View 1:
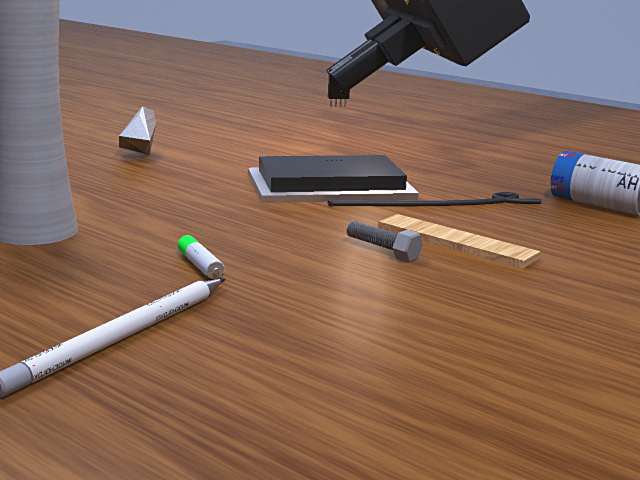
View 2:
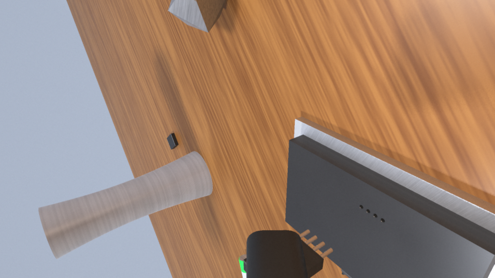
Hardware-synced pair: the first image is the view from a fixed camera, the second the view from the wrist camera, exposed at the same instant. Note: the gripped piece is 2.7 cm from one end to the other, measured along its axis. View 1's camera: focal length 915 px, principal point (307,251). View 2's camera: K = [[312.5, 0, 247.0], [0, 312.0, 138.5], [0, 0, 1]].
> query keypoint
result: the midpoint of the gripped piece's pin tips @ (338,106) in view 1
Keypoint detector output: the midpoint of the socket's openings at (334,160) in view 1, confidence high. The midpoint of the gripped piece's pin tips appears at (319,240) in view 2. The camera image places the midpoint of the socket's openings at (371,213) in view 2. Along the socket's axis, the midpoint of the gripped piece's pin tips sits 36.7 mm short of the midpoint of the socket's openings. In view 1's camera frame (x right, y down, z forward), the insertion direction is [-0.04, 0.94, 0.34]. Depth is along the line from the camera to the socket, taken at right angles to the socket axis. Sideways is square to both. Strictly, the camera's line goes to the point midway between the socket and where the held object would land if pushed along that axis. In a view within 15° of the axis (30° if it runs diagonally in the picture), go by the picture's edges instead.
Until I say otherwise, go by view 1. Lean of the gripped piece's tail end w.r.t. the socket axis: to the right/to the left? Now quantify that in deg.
0°

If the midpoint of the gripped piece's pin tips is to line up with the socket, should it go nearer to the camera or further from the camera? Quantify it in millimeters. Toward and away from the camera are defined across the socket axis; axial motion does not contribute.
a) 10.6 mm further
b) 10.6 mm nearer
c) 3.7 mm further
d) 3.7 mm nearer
b

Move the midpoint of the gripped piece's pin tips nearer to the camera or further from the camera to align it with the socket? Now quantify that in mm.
nearer, 10.6 mm

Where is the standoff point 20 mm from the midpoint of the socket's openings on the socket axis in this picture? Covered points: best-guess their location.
(335,132)

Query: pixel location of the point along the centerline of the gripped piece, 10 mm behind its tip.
(338,92)

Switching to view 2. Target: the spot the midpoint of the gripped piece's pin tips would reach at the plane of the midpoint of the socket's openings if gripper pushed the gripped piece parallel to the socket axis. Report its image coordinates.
(382,198)

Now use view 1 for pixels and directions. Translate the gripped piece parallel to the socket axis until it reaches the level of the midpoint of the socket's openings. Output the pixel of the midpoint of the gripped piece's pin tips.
(335,156)

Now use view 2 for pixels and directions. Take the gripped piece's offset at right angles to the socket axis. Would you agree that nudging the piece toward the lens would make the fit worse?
Yes

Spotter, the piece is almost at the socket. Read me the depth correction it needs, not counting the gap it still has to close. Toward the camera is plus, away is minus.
-10.4 mm
